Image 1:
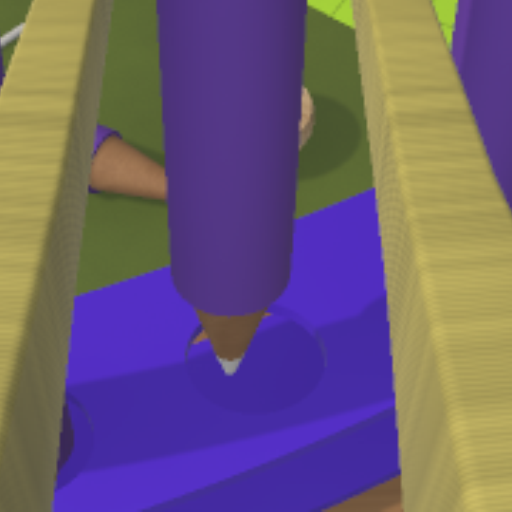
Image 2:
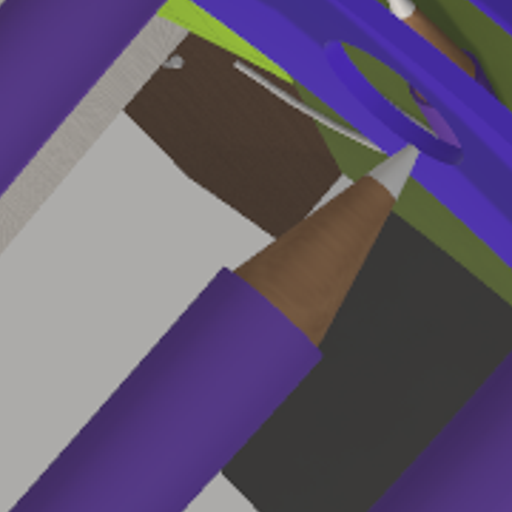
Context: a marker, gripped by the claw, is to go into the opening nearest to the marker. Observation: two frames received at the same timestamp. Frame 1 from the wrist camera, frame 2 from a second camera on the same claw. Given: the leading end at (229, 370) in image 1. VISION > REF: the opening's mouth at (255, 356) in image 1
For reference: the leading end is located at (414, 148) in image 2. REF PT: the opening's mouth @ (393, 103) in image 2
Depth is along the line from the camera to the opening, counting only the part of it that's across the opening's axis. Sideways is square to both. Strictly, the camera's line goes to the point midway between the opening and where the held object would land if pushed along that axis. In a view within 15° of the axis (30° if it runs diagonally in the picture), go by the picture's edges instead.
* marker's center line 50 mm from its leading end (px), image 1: (231, 188)
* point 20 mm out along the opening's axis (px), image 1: (258, 294)
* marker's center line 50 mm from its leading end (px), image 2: (179, 417)
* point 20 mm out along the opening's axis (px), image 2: (305, 205)
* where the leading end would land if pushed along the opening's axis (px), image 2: (431, 128)
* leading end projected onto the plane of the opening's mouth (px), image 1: (229, 381)
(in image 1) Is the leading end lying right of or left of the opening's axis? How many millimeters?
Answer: left, 4.3 mm
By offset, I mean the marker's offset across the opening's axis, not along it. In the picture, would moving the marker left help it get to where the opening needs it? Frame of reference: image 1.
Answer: No
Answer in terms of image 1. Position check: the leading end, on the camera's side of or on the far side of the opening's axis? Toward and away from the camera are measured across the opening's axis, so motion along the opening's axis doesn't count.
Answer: camera's side
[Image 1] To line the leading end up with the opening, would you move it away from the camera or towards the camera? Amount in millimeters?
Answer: away, 5.5 mm
